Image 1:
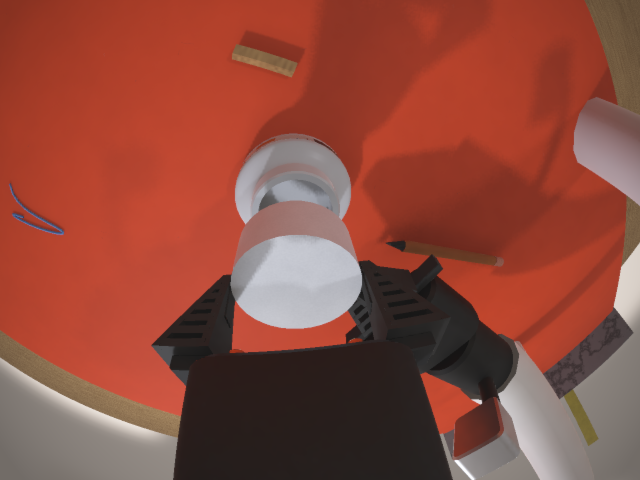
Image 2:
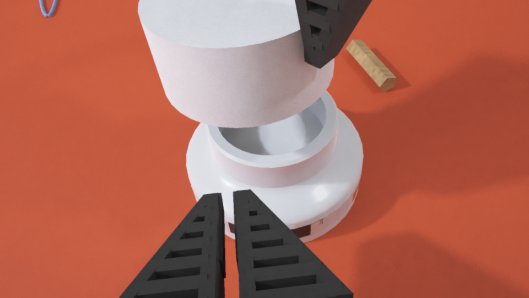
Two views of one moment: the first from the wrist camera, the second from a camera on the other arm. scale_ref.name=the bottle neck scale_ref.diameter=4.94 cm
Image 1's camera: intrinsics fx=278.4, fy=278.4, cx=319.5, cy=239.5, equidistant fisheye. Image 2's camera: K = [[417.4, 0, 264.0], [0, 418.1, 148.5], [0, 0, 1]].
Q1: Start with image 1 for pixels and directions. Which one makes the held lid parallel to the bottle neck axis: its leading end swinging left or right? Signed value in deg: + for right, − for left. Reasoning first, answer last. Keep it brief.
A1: Leading end at [295, 250]
20 mm back along its center line: [296, 278]
If it were straight, that would be at [298, 278]
The difference has a component of 1.9 px left
At about 2.33 px/mm, that's 1.9 / 2.33 = 0.8 mm
Its rear end leans asin(0.8 / 20) = 2° that way, so its leading end points right
Answer: -2
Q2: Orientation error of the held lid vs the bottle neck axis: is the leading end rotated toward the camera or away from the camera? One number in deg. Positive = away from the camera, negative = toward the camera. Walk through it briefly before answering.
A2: If it were straight, the held lid would be seen about 38° from end-on
It's seen about 38° from end-on
Its rear end leans 38 - 38 = 0°
Answer: 0
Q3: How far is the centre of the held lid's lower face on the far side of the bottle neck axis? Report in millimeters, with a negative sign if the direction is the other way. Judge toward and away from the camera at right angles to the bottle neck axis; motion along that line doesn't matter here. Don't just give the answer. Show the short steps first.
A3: Image 1: leading end at [295, 250], bottle neck at [295, 214]
Image 2: leading end at [248, 68], bottle neck at [271, 113]
Let g be the gap along the axis, d the offset away from image 1's camera, and s the offset to the right in image 1
s ≈ -2.4 mm
In image 1 it looks 17.5 mm out along the axis: 0.51 g + 0.86 d + 0.01 s = 17.5
In image 2 it looks 14.8 mm out along the axis: 0.71 g - 0.48 d - 0.51 s = 14.8
Solving: g = 23.5 mm, d = 6.5 mm
Answer: 6.5
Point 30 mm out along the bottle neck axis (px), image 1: [299, 247]
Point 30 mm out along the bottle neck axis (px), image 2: [266, 44]
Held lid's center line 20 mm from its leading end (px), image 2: [239, 11]
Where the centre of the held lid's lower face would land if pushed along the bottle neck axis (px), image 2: [254, 119]
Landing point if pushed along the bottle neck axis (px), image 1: [292, 224]
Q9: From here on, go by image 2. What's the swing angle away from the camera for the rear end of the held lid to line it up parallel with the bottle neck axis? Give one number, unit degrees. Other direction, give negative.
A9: -2
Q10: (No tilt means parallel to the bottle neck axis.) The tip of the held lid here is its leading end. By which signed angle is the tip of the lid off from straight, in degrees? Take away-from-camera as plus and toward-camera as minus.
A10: -2°
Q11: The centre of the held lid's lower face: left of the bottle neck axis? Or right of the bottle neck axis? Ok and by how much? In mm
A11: Left, 6.4 mm
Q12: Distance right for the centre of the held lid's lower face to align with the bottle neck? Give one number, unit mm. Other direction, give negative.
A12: 6.4
